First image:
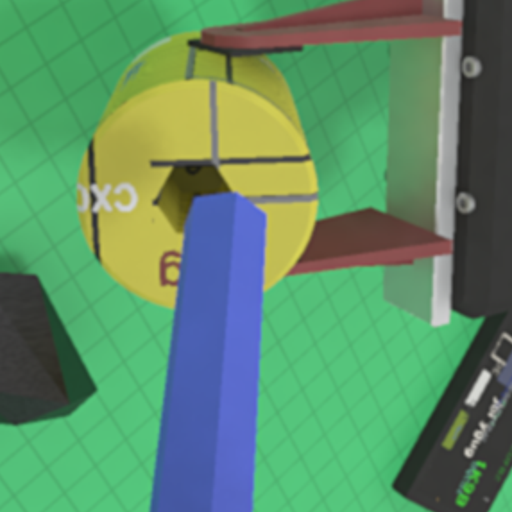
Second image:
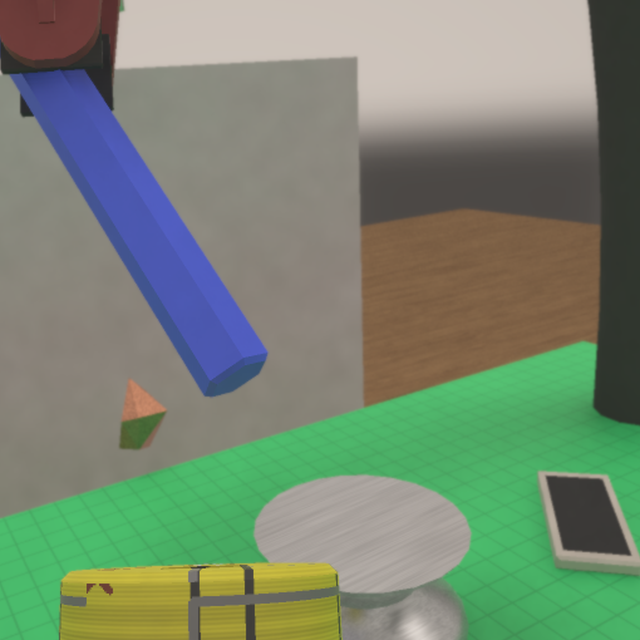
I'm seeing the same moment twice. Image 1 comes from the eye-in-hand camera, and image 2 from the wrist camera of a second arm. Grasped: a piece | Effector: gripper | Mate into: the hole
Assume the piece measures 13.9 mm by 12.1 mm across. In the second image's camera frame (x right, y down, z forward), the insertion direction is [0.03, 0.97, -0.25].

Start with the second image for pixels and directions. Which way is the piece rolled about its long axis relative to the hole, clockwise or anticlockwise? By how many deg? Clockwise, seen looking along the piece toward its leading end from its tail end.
Anticlockwise, 13 degrees

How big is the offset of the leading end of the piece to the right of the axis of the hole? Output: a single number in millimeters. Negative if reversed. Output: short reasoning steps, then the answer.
Leading end at (238, 379), hole at (201, 567)
Gap along the axis ≈ 32.1 mm
Pushed straight in, it lands at (244, 566)
Its miss has a component of 42.6 px to the right
Scale that way ≈ 5.87 px/mm
Offset = 42.6 / 5.87 = 7.3 mm
So: 7.3

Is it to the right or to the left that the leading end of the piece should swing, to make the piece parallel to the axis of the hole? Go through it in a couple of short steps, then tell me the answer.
Leading end at (238, 379)
50 mm back along its center line: (108, 171)
If it were straight, that would be at (231, 128)
The difference has a component of 124.7 px to the left
At about 5.12 px/mm, that's 124.7 / 5.12 = 24.4 mm
Its tail end leans asin(24.4 / 50) = 29° that way, so its leading end points to the right
So: Left

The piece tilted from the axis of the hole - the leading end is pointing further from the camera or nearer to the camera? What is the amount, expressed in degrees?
Nearer, 6 degrees

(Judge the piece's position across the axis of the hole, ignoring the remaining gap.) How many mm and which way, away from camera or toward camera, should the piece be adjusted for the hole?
5.9 mm away from the camera.
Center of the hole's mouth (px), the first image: (195, 199)
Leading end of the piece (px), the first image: (225, 215)
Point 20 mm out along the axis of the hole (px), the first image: (193, 233)
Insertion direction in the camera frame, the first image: [-0.01, -0.20, 0.98]
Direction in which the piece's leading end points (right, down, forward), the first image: [0.06, -0.65, 0.76]
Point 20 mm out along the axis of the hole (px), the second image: (200, 452)
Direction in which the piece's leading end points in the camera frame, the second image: [0.51, 0.81, -0.29]
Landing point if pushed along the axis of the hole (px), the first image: (224, 162)

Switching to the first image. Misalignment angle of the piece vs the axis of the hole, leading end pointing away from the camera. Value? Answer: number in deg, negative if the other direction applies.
-30

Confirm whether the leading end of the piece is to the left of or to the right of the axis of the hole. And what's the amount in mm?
Right, 5.5 mm

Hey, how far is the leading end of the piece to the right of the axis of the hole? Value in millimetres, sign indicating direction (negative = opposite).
5.5
